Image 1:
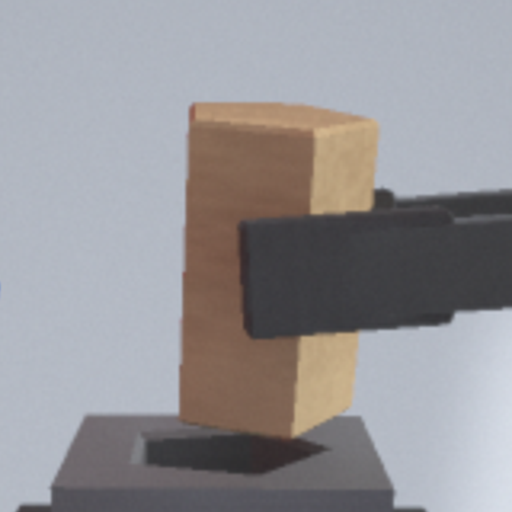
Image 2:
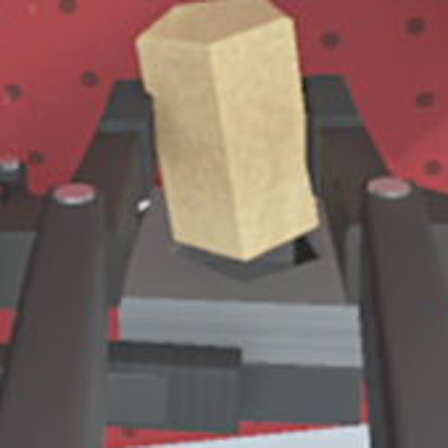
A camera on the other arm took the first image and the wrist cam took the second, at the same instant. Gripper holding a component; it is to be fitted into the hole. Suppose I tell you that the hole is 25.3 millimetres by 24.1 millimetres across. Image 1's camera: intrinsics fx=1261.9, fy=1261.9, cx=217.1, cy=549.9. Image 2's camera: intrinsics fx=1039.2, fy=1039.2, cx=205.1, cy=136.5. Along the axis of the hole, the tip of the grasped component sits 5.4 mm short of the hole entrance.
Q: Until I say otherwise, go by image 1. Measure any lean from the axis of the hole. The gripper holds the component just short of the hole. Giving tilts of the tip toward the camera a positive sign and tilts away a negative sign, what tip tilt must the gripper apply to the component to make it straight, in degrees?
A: +8°

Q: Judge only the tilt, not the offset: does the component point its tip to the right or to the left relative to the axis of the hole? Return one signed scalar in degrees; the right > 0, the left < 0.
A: -2

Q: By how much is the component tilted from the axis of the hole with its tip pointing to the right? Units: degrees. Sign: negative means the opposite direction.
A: -2

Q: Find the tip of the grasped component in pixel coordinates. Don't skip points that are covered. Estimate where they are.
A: [256, 407]

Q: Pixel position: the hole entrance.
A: [222, 447]

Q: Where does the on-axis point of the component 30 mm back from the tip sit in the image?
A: [271, 173]

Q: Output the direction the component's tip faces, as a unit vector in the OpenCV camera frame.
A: [-0.05, 0.89, 0.45]

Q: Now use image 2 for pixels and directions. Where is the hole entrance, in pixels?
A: [248, 240]

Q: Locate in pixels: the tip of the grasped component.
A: [246, 224]

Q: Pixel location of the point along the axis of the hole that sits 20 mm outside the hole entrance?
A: [248, 135]

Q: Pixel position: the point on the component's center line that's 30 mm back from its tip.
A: [220, 59]

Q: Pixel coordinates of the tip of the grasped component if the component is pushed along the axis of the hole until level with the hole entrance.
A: [246, 252]

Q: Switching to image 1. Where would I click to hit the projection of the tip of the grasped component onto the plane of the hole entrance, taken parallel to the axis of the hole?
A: [255, 448]

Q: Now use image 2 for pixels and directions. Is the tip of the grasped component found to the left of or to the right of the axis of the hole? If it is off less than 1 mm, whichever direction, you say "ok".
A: ok
